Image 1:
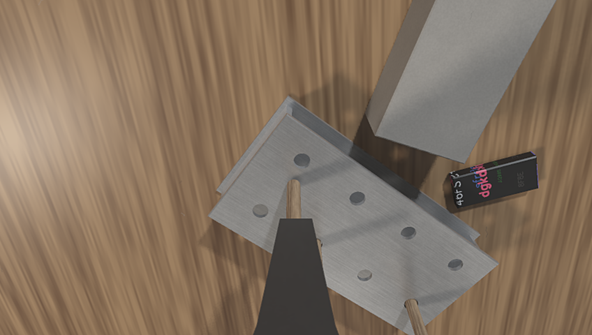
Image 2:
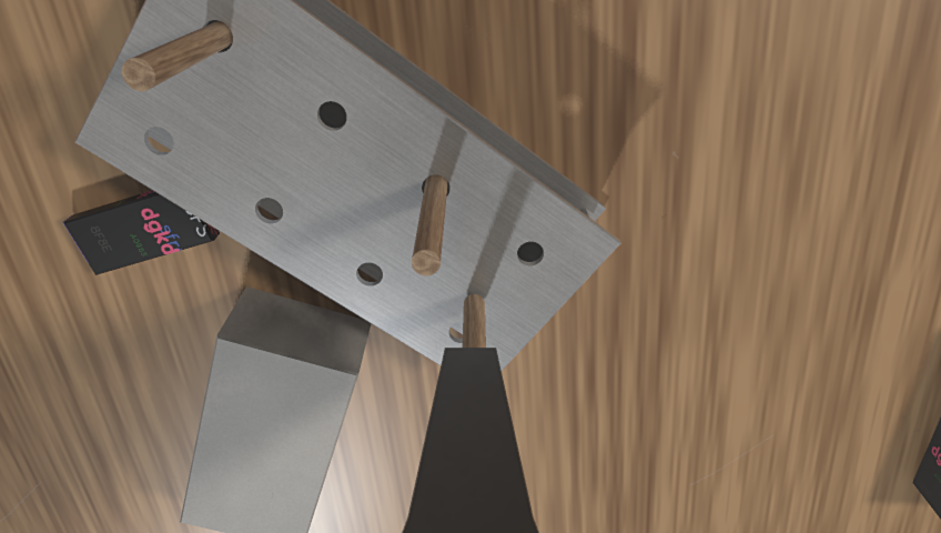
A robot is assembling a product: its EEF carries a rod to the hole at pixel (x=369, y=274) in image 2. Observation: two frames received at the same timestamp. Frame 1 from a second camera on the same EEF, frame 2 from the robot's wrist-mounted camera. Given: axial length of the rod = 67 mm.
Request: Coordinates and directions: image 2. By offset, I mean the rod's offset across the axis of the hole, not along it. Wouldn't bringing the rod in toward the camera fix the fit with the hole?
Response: Yes
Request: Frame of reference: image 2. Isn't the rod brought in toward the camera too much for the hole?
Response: No
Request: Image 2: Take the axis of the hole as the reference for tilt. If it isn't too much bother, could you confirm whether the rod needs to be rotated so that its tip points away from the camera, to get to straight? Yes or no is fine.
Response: No
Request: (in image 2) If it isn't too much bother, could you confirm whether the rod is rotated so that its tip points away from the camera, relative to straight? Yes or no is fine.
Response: Yes
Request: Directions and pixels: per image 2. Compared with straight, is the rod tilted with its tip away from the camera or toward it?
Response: It's tilted with its tip away from the camera.
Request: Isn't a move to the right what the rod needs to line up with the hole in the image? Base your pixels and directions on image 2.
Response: No
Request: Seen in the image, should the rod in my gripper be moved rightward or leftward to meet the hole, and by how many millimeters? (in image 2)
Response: Leftward, 29 mm
